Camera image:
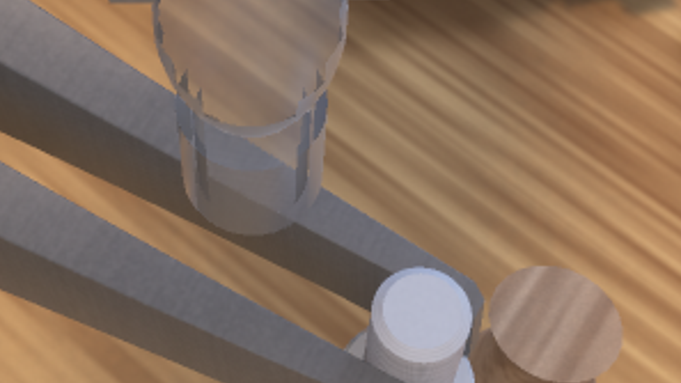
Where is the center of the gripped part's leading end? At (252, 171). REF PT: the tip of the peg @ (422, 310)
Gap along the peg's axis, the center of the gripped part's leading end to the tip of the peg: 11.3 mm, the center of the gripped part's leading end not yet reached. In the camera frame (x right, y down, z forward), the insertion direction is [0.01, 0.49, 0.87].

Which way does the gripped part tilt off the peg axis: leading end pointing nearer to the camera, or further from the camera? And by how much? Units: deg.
0°
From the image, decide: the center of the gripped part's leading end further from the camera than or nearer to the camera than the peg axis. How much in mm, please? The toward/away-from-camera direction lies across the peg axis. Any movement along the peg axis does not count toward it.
further, 10.0 mm
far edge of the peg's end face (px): (425, 273)
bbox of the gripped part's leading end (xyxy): [183, 109, 322, 235]
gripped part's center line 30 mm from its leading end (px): (250, 39)
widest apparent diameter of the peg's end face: 80 px
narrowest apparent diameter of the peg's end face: 74 px
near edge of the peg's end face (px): (419, 348)
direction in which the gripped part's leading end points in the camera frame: [0.01, 0.49, 0.87]
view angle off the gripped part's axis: 25°
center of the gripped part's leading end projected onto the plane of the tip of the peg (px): (253, 211)
